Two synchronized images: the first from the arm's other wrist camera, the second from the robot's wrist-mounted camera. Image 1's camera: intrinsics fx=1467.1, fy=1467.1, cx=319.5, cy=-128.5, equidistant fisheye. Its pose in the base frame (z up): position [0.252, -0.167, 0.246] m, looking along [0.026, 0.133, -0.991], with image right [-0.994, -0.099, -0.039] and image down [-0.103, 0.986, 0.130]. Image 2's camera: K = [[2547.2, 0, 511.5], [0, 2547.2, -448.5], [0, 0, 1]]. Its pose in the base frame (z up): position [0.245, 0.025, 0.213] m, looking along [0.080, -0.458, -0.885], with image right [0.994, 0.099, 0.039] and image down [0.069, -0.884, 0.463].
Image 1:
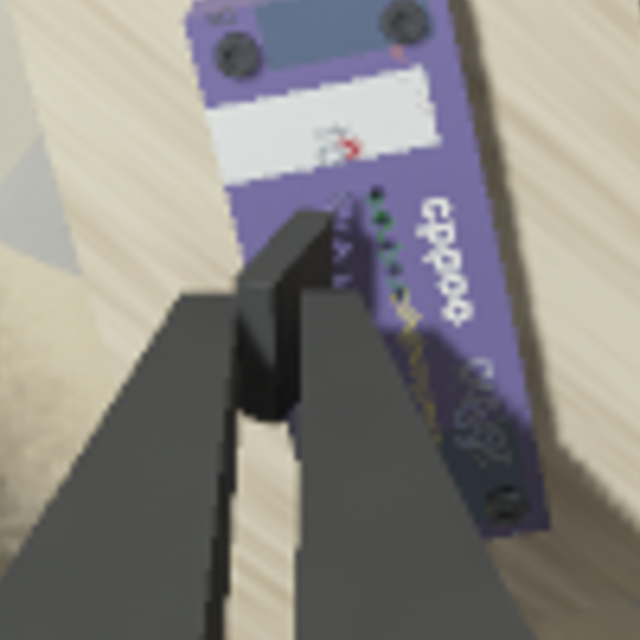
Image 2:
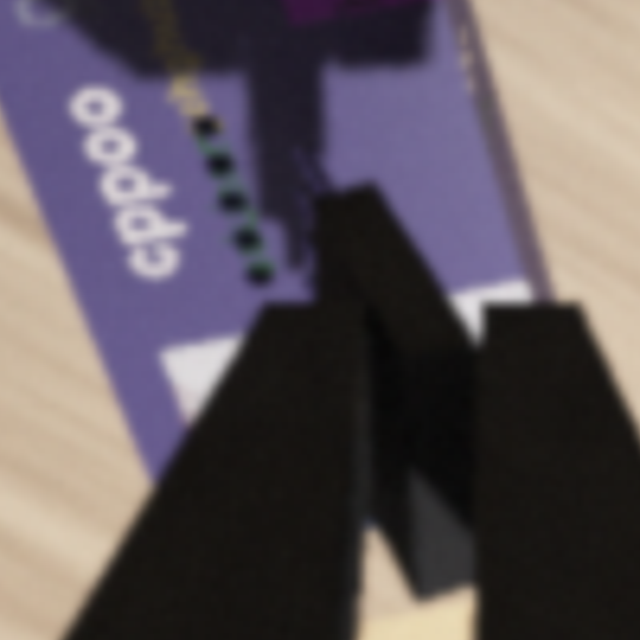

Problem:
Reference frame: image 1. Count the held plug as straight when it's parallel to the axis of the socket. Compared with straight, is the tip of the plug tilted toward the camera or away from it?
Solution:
The tip is tilted 8.1° toward the camera.
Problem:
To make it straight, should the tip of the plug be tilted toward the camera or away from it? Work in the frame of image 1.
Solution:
The tip should be tilted 8.1° away from the camera.
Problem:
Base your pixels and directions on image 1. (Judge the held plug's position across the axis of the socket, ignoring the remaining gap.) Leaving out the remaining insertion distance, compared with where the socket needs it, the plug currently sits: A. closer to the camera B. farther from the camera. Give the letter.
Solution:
A
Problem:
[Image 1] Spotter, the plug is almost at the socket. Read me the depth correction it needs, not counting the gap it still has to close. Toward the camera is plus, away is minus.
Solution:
-1.1 mm
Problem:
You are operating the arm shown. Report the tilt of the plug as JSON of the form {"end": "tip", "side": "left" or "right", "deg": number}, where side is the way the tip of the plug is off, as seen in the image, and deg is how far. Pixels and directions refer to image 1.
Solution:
{"end": "tip", "side": "right", "deg": 20.5}
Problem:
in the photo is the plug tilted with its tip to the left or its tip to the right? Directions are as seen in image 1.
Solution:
right
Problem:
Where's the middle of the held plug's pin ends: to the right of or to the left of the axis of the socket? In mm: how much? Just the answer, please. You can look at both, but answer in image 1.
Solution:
5.3 mm left
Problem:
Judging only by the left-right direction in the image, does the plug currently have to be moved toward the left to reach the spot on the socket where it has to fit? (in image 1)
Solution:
No
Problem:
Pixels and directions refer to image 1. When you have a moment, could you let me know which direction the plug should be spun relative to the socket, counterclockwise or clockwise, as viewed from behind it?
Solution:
Counterclockwise
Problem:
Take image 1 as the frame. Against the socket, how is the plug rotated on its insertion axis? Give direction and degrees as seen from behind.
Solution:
Clockwise 12.7°
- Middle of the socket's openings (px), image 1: [389, 247]
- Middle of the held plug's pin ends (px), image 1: [346, 245]
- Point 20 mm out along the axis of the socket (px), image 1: [390, 314]
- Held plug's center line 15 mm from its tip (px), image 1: [296, 306]
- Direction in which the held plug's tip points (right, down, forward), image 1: [0.39, -0.25, 0.89]
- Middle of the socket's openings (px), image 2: [232, 203]
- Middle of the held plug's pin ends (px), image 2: [307, 238]
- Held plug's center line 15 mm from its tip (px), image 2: [382, 366]
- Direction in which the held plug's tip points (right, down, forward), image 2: [-0.39, -0.31, 0.87]
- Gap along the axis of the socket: 2.5 mm
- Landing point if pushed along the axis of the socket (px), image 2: [309, 213]
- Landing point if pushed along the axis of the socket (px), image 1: [346, 238]
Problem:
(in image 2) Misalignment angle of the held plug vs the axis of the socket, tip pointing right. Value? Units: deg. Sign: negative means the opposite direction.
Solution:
-19.8
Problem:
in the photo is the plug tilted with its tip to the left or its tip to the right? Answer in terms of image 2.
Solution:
left
